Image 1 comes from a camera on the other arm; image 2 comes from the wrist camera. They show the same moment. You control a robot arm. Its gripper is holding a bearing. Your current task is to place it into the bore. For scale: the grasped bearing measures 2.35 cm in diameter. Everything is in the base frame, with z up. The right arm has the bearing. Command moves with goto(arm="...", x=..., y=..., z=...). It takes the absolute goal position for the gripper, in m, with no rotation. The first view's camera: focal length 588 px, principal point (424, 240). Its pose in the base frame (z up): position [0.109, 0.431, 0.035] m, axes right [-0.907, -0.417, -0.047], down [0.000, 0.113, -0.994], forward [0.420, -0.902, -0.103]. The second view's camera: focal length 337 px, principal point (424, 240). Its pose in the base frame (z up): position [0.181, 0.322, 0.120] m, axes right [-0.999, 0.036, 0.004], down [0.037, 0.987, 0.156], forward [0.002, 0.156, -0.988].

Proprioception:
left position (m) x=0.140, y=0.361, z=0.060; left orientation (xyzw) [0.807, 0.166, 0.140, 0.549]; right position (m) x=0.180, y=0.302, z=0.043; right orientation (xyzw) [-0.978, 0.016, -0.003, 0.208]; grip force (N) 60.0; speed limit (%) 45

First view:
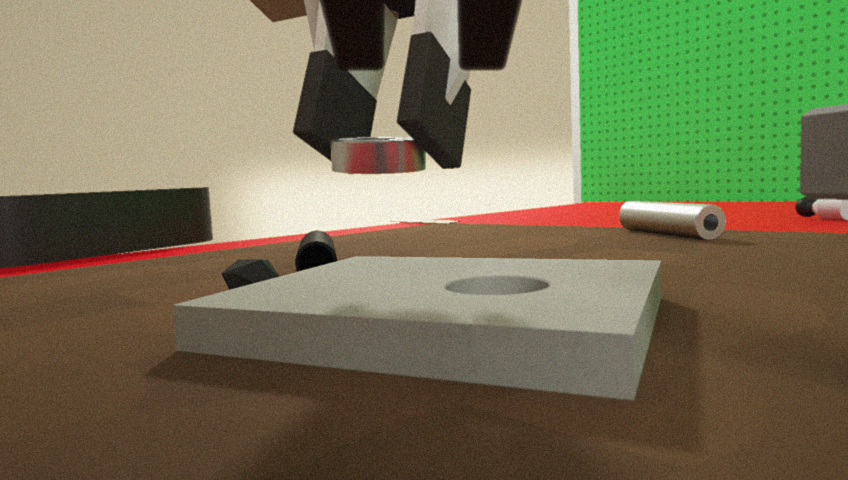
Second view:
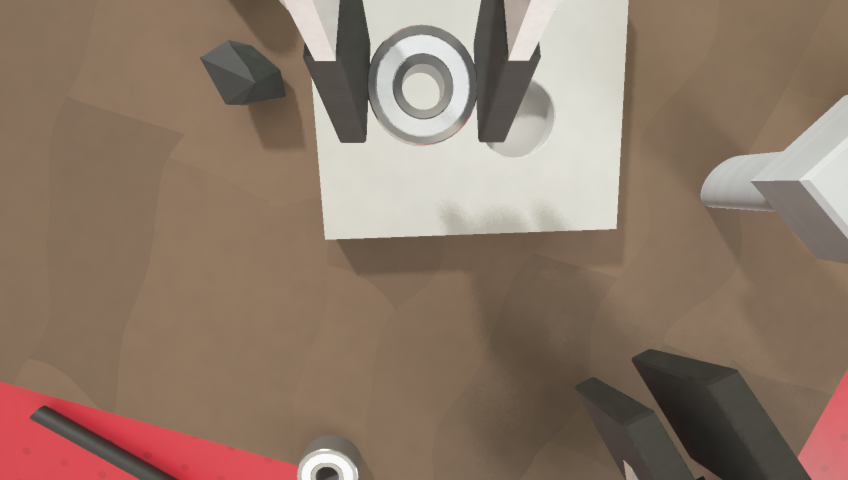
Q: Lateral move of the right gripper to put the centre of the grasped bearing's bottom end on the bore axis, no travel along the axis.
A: goto(arm="right", x=0.150, y=0.303, z=0.043)
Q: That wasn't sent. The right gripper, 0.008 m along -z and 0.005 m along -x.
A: goto(arm="right", x=0.175, y=0.302, z=0.035)
